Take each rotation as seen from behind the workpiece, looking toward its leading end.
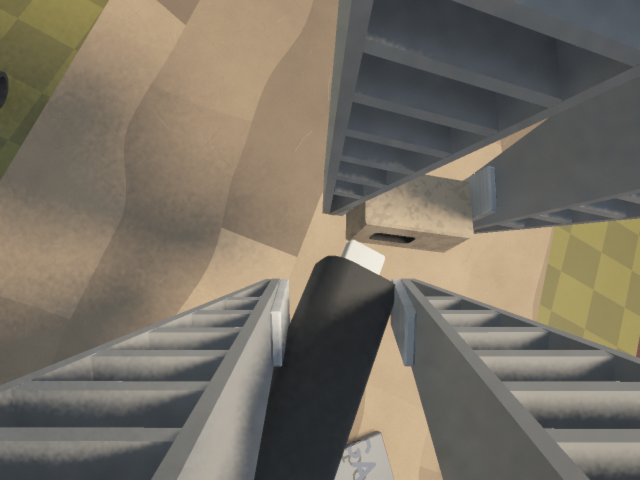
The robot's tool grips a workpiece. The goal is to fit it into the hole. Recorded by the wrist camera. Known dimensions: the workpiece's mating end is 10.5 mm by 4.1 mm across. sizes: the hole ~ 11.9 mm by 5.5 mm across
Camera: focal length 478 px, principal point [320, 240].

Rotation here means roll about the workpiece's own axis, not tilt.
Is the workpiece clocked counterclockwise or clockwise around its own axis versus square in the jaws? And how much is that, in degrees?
clockwise, 21.8°
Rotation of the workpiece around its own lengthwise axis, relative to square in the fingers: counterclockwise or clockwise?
clockwise
